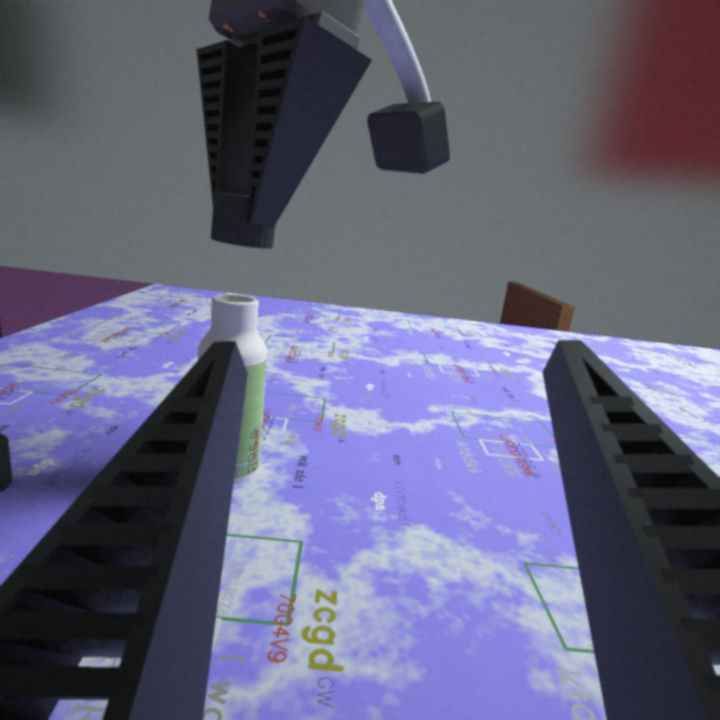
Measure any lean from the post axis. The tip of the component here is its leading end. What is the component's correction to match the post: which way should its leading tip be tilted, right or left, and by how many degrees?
Right, 2.7 degrees

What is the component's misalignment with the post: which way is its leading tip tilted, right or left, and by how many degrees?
Left, 2.7 degrees

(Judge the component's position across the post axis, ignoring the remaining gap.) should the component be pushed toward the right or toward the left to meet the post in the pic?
toward the left

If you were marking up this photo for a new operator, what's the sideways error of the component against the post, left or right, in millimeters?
Right, 2 mm
